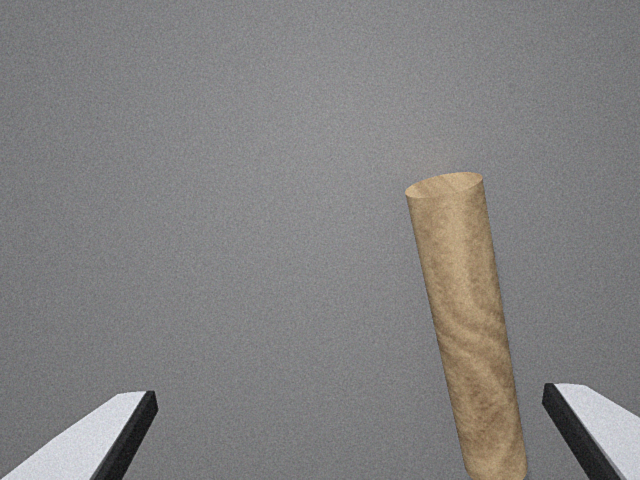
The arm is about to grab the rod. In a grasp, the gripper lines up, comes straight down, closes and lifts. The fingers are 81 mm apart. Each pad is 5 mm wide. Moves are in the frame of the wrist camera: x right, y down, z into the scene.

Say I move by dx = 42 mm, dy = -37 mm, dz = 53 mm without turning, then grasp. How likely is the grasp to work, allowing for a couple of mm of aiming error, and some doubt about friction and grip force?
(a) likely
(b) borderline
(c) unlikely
a

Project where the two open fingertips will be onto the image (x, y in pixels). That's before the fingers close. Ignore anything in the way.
(341, 230) and (591, 221)

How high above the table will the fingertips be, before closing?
5 mm
